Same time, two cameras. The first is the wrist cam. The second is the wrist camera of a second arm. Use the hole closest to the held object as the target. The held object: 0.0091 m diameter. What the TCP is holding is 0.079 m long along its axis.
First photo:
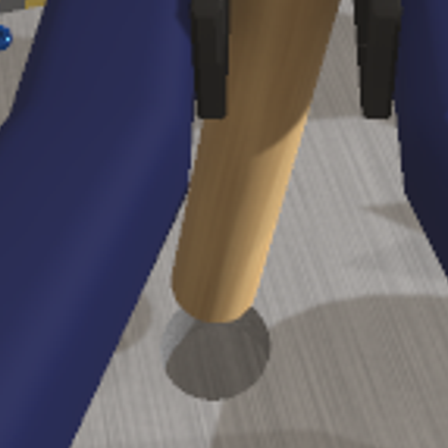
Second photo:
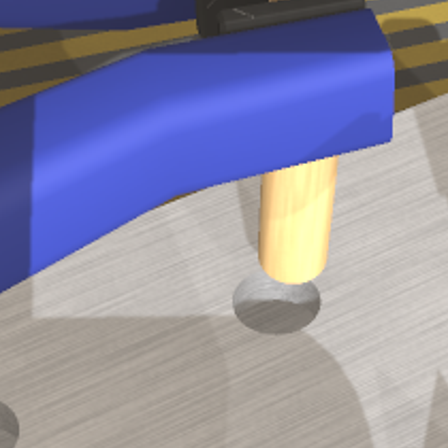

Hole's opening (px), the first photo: (215, 345)
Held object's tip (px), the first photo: (214, 282)
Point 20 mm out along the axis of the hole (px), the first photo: (209, 236)
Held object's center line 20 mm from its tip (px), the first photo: (242, 165)
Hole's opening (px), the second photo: (276, 301)
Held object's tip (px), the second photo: (292, 254)
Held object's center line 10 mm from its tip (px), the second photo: (296, 210)
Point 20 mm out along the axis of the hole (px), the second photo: (276, 195)
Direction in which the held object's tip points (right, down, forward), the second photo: [-0.07, 0.55, 0.83]
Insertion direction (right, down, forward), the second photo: [-0.03, 0.68, 0.74]
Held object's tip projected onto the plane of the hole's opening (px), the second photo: (292, 298)
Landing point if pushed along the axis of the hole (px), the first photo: (216, 326)
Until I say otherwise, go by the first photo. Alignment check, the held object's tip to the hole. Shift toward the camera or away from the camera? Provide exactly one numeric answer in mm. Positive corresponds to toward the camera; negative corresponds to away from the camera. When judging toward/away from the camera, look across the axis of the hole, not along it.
+2.2
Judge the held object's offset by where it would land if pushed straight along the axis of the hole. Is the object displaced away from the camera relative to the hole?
Yes
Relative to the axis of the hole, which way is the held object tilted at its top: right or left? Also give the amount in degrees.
10 degrees right
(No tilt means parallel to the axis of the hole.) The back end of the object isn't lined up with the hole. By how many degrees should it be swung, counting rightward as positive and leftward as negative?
-10°
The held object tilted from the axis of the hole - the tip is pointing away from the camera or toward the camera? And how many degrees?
1 degree away
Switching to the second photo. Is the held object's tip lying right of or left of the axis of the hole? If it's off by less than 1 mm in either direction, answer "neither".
Right
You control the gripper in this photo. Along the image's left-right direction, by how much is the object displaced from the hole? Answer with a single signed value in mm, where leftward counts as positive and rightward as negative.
-2.1 mm
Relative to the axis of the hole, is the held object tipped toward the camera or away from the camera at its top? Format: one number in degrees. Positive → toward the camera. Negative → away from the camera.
+9
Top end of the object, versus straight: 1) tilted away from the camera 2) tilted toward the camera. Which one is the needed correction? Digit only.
1
